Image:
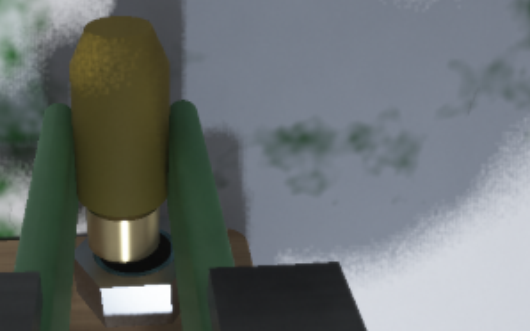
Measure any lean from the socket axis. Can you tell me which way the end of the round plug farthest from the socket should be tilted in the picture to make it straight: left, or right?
Left
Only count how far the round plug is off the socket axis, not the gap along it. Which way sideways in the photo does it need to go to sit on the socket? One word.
right
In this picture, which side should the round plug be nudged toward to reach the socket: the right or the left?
It should be nudged toward the right.
